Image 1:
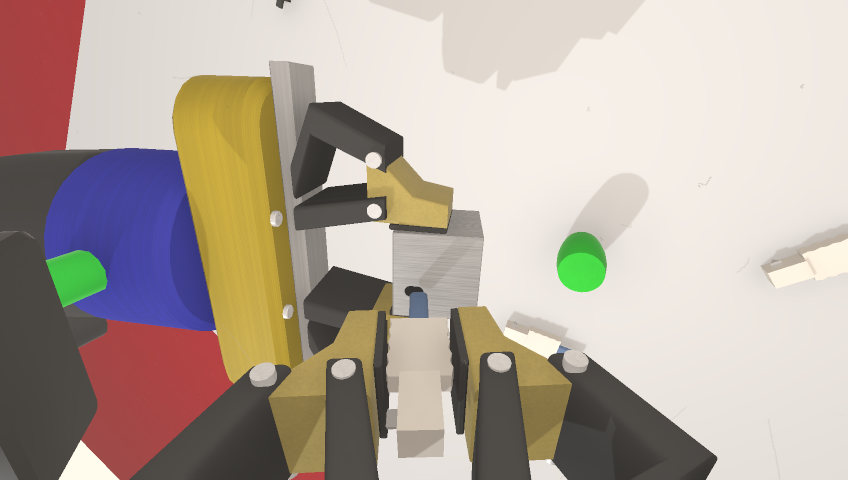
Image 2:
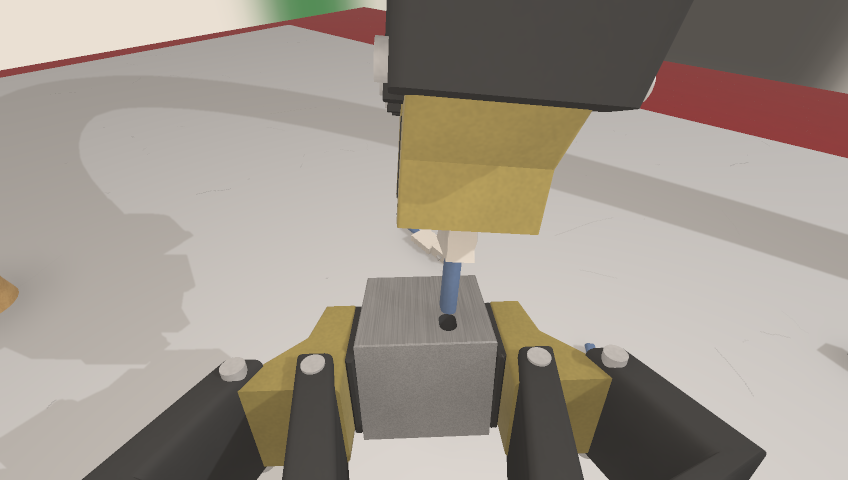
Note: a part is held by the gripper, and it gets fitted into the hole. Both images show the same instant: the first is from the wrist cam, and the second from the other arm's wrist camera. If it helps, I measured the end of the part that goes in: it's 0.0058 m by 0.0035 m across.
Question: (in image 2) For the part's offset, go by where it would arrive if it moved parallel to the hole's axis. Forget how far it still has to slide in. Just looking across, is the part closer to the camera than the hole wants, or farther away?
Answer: farther away
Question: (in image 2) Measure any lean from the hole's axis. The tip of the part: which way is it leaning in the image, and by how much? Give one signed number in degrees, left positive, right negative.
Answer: 4.5°
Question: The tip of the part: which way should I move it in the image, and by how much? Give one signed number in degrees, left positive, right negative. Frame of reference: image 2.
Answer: -4.5°
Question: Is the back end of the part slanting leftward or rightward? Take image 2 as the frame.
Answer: It slants rightward.
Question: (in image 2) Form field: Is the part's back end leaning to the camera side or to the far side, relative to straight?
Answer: The back end leans 6.8° to the far side.
